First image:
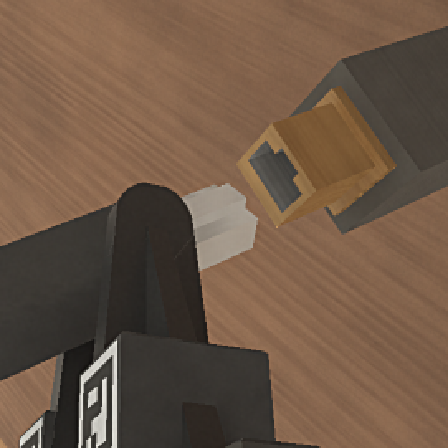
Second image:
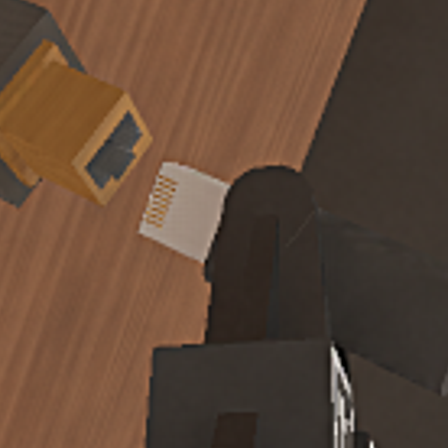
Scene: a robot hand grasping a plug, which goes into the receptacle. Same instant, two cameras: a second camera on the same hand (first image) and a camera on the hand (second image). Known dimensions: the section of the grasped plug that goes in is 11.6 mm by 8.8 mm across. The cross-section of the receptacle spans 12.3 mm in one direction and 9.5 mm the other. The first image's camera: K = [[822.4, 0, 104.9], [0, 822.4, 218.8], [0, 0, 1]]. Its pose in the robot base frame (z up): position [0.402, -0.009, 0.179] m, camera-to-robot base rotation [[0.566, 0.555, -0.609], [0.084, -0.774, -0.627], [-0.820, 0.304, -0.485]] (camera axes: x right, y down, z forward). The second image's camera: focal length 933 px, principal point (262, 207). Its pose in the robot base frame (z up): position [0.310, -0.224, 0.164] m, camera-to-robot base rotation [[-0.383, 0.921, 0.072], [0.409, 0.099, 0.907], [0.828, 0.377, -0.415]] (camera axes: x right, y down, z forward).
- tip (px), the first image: (234, 215)
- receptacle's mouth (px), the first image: (274, 176)
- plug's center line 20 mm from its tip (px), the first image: (143, 253)
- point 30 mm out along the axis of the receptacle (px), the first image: (146, 226)
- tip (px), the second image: (161, 198)
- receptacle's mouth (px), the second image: (114, 150)
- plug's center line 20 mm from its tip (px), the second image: (265, 245)
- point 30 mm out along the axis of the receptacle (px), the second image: (266, 220)
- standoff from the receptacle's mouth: 12.7 mm
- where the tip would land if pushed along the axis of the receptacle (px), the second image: (100, 169)
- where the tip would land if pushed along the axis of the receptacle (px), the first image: (285, 194)
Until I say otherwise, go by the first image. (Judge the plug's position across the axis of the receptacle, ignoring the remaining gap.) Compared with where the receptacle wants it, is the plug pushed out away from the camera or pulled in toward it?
Pulled in
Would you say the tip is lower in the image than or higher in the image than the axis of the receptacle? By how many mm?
3.9 mm lower
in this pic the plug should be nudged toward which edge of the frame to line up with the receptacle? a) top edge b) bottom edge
a
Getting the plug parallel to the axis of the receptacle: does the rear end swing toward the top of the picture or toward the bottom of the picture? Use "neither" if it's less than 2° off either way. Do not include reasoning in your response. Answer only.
neither
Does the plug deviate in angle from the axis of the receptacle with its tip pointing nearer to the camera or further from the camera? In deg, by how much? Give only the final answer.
2.3° nearer
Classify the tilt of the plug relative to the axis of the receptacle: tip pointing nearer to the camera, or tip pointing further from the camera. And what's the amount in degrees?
2.3° nearer
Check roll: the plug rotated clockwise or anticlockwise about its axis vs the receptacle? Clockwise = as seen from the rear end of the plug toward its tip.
anticlockwise
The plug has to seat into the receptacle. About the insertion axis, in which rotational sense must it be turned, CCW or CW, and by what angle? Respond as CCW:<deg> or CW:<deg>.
CW:28.2
